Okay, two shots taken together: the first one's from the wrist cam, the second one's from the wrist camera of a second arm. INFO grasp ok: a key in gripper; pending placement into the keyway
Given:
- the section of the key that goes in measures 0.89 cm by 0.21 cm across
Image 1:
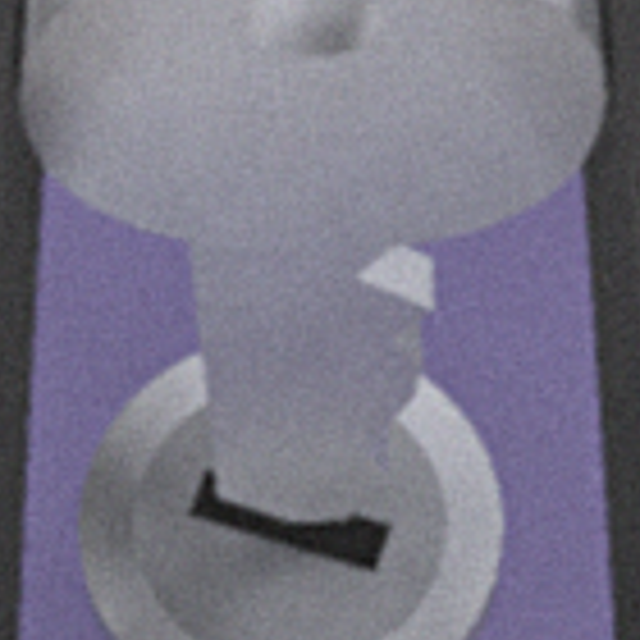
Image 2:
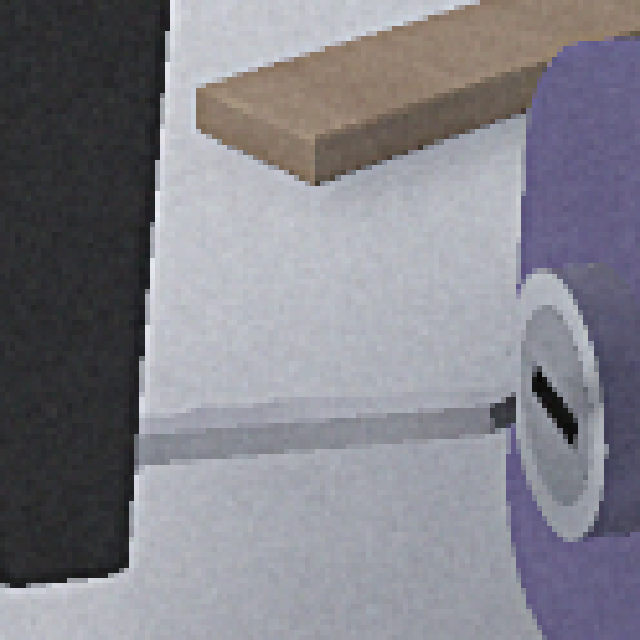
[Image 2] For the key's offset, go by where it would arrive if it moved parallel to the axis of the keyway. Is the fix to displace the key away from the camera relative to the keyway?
No
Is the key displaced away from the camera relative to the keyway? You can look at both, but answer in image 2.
Yes
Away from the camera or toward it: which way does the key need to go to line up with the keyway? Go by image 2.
toward
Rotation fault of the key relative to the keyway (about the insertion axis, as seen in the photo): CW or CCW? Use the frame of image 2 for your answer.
CCW
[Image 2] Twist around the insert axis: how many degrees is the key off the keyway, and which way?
19°, counterclockwise
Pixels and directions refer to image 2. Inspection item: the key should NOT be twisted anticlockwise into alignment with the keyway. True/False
True
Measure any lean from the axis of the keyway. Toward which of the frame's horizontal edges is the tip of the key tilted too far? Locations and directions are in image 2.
Toward the bottom edge
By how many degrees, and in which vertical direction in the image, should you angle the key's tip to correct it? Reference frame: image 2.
2° up
